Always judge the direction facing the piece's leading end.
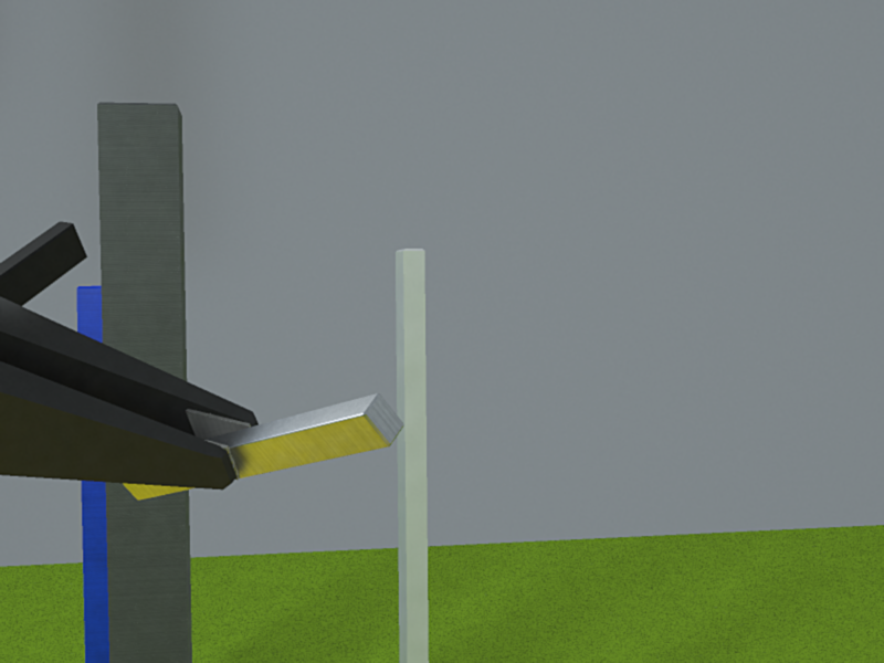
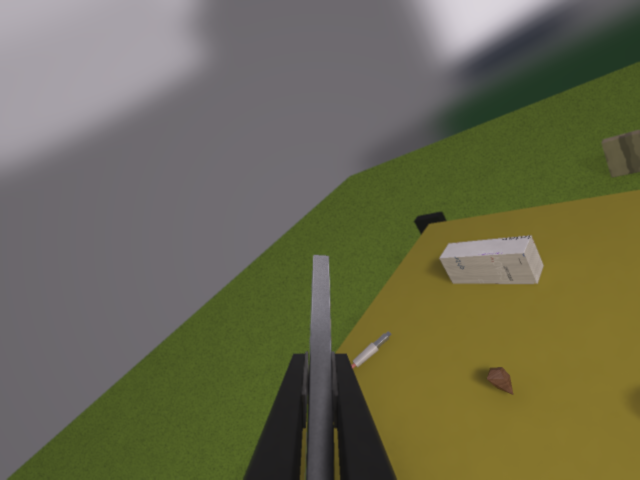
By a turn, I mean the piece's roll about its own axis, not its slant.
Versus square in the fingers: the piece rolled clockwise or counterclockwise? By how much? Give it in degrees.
4° counterclockwise
